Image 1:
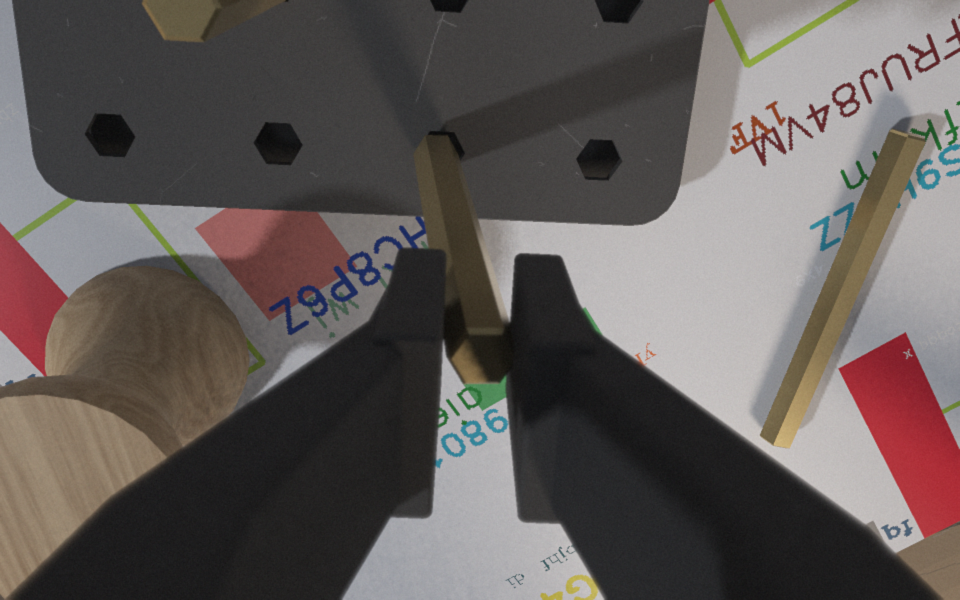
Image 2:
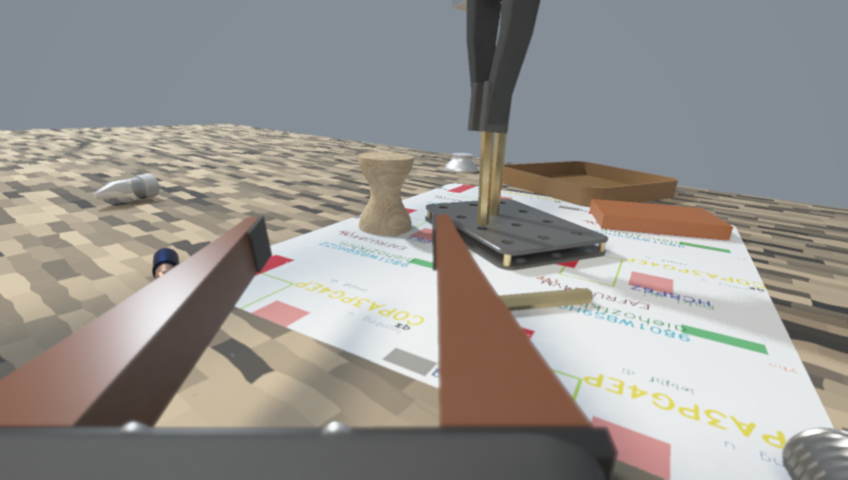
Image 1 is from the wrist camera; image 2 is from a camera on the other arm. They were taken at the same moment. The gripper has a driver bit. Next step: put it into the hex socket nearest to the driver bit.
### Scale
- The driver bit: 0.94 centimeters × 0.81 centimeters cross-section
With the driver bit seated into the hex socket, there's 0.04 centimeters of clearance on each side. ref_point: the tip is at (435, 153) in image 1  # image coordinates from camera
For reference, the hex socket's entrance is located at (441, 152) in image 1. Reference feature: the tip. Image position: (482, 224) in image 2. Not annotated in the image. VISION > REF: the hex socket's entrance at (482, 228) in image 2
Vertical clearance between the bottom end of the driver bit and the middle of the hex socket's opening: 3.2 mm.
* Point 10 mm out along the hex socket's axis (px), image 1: (442, 163)
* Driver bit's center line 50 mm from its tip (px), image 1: (458, 249)
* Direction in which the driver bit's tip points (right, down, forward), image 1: [-0.11, -0.46, 0.88]
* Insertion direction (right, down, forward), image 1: [-0.06, -0.39, 0.92]
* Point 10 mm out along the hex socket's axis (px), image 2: (483, 216)
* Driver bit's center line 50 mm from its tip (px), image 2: (486, 161)
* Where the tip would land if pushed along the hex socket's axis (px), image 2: (482, 228)
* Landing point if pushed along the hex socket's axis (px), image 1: (435, 150)
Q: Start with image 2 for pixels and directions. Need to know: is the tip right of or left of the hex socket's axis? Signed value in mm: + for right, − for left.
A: -0.4
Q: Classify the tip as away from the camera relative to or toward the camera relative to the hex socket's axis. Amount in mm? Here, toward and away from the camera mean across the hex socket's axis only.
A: Away, 1.3 mm
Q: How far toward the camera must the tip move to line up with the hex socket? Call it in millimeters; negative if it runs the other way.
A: 1.3
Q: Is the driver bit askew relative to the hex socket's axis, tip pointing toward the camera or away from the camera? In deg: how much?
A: Away, 5°
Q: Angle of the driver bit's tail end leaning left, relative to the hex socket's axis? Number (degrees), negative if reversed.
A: 2
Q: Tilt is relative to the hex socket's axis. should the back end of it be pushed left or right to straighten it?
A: right
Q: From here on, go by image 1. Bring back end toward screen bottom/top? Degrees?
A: Toward screen top, 4°
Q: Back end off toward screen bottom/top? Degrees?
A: Toward screen bottom, 4°
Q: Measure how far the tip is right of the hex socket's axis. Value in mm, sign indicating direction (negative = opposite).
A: -1.2
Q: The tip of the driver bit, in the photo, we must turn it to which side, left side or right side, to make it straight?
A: right
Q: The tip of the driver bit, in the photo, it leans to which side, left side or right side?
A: left
